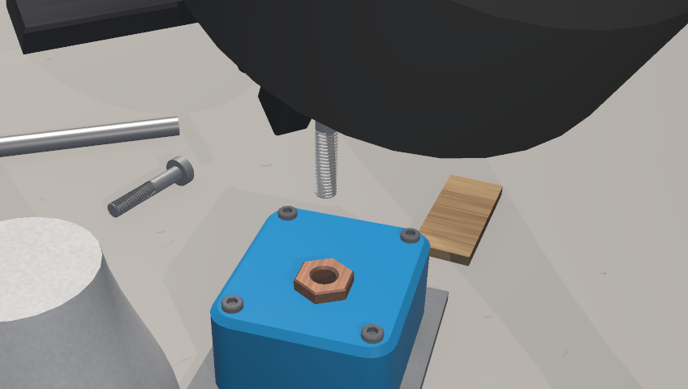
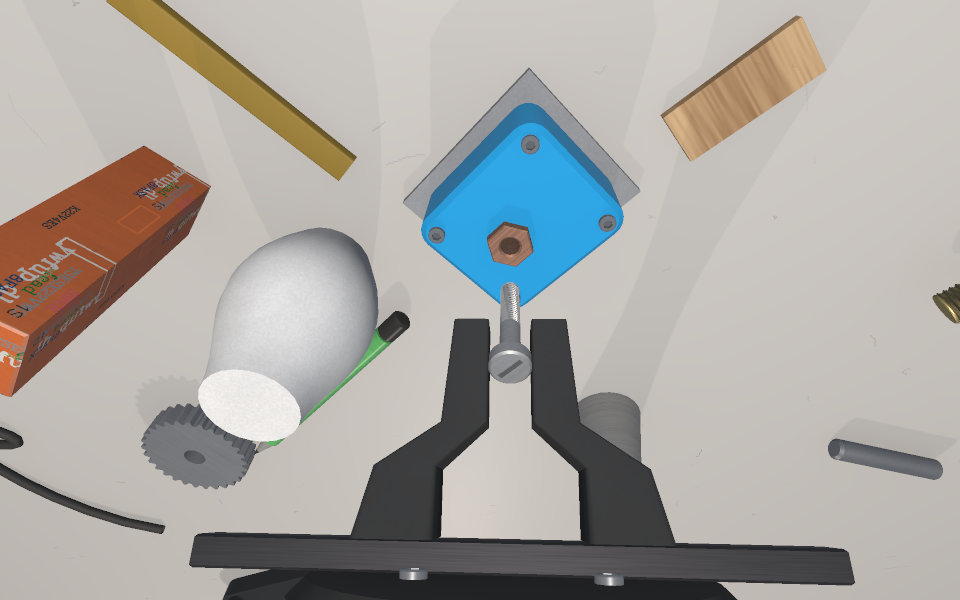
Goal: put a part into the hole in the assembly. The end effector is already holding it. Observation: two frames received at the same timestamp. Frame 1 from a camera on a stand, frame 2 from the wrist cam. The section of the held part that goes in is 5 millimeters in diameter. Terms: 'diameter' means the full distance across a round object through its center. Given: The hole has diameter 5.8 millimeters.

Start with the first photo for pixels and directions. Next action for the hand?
It's lined up and straight, so slide it straight in.
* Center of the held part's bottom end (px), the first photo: (325, 192)
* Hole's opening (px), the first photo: (324, 274)
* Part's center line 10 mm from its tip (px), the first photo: (326, 153)
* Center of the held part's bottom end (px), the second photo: (510, 289)
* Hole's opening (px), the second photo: (510, 247)
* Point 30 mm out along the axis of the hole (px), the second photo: (510, 304)
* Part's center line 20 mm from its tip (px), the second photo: (510, 336)
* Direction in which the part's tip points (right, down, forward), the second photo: [0.04, -0.57, 0.82]
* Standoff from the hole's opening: 23.1 mm
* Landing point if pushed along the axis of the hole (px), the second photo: (510, 247)
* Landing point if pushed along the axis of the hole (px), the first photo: (324, 275)
